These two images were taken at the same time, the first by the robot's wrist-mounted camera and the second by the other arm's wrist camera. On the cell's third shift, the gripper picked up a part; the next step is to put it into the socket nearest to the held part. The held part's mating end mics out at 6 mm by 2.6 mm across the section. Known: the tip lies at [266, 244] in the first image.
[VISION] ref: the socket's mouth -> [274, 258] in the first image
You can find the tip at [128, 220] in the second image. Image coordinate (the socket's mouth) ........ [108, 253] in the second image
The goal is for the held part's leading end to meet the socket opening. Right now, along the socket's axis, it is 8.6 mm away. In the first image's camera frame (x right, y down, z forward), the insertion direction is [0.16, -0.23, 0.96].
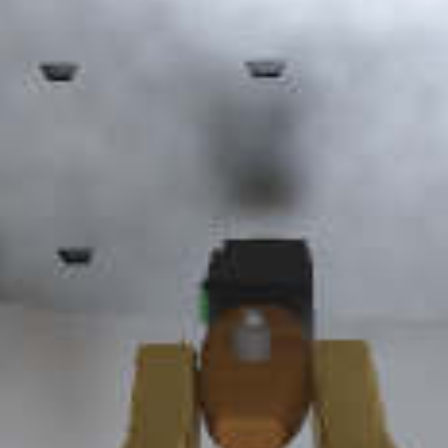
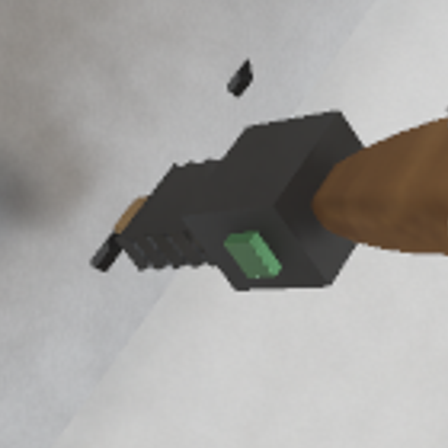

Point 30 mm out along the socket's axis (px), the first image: [269, 352]
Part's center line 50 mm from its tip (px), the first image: [255, 373]
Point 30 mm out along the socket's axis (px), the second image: [297, 268]
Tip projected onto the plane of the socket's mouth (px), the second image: [79, 217]
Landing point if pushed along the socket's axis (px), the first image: [268, 221]

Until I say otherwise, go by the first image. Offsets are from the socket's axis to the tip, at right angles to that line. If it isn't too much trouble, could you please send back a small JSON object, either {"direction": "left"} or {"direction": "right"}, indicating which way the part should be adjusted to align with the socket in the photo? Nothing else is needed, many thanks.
{"direction": "right"}

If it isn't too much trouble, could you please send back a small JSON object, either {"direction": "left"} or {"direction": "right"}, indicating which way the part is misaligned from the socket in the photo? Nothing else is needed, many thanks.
{"direction": "left"}

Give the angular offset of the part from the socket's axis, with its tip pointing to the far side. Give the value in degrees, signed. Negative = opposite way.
8.5

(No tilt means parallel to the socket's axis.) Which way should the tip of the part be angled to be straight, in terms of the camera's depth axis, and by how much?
Toward the camera, 8.5°

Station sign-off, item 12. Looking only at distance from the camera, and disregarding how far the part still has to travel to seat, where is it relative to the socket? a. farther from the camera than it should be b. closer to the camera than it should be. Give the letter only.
b

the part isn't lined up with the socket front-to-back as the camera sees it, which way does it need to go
back, away from the camera

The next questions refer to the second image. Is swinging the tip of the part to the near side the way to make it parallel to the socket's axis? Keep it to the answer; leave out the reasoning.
Yes
